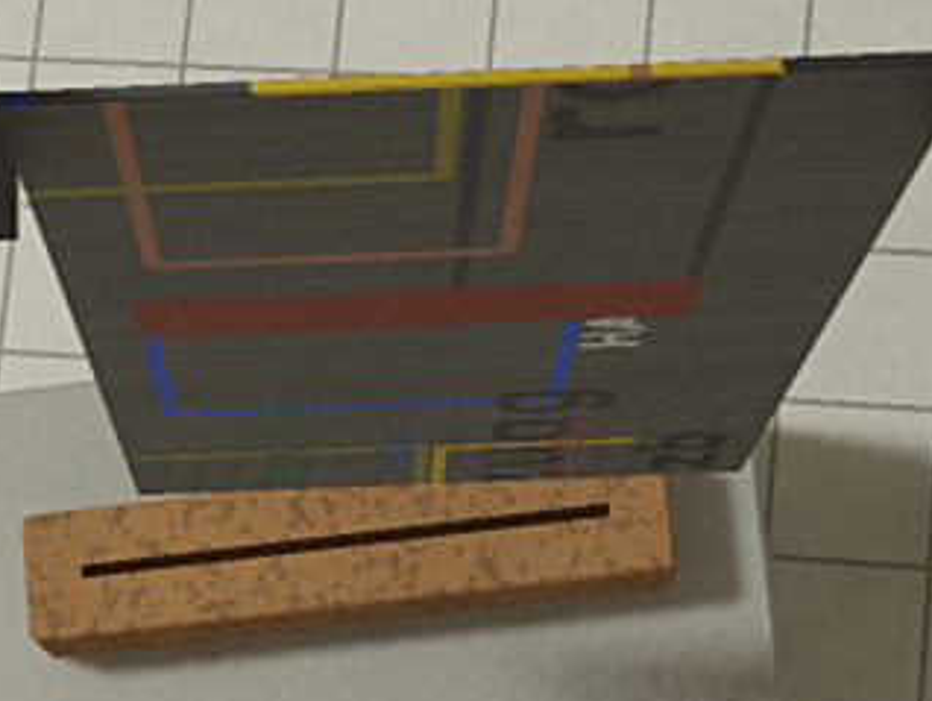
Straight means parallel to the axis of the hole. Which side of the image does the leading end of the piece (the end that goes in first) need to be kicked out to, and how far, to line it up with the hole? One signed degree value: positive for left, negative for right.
-5.5°

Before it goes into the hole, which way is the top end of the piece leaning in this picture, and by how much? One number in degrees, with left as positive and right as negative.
-5.5°

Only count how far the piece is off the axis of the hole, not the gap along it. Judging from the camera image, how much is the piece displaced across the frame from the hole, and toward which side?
11.8 mm toward the right

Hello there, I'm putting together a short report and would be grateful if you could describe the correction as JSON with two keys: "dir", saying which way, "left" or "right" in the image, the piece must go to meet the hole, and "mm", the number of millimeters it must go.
{"dir": "left", "mm": 11.8}

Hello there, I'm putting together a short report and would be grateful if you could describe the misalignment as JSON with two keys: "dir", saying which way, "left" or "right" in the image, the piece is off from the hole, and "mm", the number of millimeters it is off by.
{"dir": "right", "mm": 11.8}

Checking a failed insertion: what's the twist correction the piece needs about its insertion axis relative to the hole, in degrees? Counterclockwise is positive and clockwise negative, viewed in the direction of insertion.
3.2°

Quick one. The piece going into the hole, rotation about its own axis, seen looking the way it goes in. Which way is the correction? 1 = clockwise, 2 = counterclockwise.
2

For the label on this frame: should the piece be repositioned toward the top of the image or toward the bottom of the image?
Top

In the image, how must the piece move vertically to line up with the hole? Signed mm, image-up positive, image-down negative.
+1.9 mm
